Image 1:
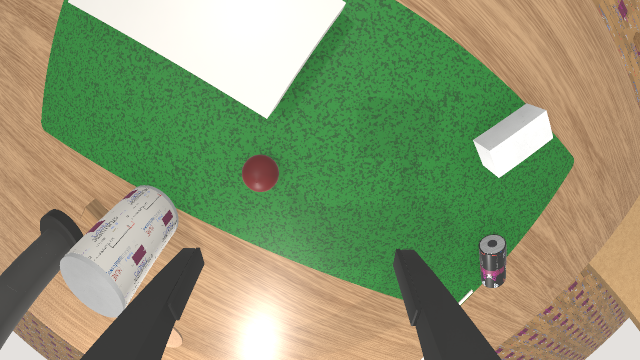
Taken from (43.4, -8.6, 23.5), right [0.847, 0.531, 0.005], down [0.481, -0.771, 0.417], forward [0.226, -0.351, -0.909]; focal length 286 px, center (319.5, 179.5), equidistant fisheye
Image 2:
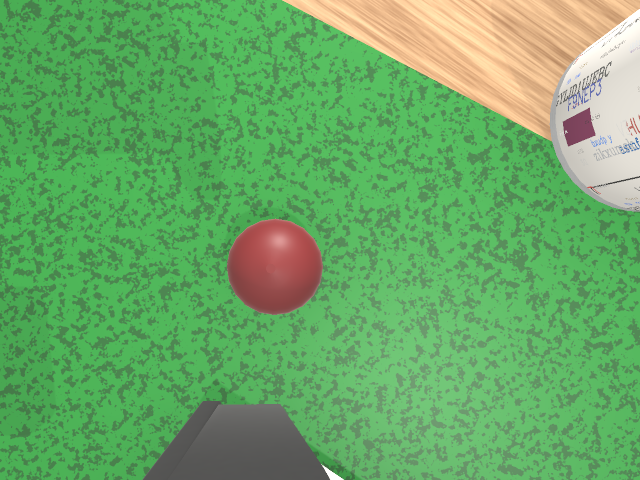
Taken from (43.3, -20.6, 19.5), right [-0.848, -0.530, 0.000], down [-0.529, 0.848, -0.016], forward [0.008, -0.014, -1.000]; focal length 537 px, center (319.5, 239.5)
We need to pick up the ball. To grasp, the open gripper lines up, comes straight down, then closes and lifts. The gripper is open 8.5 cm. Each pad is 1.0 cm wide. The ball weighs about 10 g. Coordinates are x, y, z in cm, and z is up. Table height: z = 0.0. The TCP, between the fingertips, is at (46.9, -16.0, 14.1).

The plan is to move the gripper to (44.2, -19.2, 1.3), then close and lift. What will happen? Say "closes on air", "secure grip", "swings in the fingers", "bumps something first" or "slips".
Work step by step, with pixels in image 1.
Open fingertips: (213, 171) and (310, 170)
Their height above the table: 1.3 cm
Way in: clear.
The fingers overlap it by 1.8 cm from their tips.
Width at the pads: 3.1 cm
Once gripped, the pads press on it head-on.
Weight: about 10 g
Center of mass: (260, 173), 0.1 cm horizontally from the middle of where it's gripped
The pads can hold that.
Answer: secure grip
